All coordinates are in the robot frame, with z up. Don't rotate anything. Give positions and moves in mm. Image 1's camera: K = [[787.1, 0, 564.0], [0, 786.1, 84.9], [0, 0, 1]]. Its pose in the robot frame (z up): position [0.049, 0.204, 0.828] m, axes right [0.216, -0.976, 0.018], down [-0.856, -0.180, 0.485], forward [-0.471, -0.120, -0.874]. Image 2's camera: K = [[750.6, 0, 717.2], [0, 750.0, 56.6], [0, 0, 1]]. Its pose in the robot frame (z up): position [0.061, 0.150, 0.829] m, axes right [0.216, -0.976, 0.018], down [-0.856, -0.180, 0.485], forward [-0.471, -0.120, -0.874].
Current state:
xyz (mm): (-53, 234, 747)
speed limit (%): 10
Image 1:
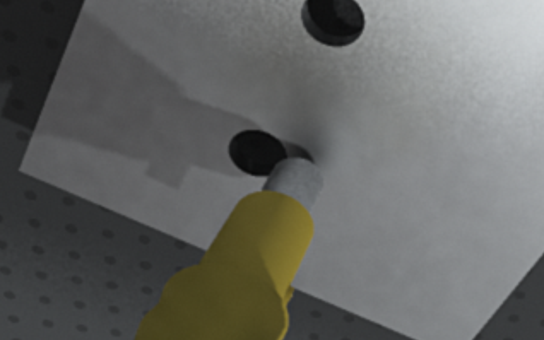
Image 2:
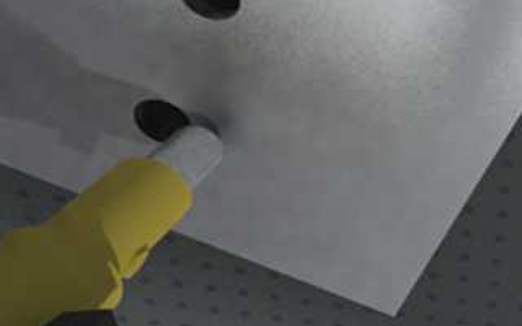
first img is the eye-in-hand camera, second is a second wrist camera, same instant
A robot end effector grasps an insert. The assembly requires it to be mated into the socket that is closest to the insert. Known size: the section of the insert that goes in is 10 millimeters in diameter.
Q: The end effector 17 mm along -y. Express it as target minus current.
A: (0, -17, 0)
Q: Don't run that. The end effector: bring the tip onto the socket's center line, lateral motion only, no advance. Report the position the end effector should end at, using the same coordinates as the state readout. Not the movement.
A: (-51, 243, 747)
